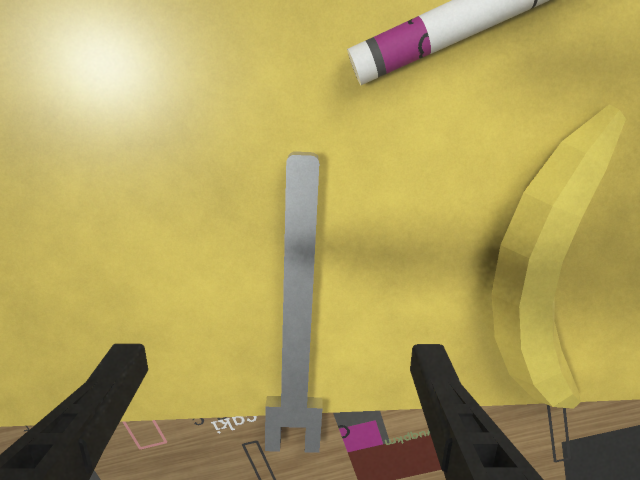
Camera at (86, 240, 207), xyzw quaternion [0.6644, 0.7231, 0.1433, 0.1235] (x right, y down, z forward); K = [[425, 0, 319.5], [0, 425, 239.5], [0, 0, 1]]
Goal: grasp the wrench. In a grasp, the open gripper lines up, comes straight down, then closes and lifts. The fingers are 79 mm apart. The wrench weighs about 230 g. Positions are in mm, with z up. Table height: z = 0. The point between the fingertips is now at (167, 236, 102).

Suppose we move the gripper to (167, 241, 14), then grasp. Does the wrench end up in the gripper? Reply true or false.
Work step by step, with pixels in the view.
Open fingertips: (222, 245) and (383, 246)
Their height above the table: 14 mm
Way in: clear.
Between the pads: nothing. They close 5 mm short of it.
Answer: false

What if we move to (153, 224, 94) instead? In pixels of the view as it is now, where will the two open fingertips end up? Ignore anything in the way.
(113, 299) and (374, 300)

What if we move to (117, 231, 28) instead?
(192, 145) and (382, 147)

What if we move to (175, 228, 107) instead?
(115, 387) and (383, 387)
